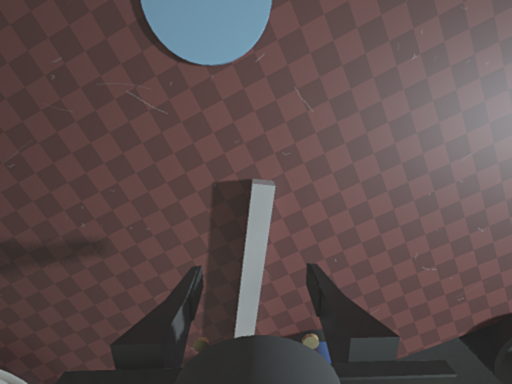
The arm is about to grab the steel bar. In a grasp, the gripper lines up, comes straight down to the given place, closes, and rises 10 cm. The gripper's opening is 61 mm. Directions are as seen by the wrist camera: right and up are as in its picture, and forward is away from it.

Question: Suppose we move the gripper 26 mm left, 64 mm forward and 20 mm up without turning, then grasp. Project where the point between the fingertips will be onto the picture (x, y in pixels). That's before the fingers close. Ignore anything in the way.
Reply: (224, 225)

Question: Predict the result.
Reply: A finger hits the steel bar on the way in.

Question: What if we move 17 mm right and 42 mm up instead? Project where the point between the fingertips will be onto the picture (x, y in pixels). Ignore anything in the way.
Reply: (283, 204)

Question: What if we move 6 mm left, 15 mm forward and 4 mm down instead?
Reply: (245, 273)

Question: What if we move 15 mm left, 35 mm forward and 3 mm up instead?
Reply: (234, 254)

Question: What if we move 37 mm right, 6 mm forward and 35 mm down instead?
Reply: (314, 329)

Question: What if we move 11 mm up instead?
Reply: (254, 255)

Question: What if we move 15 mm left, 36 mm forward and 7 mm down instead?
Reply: (234, 267)

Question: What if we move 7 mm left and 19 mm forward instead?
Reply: (244, 265)
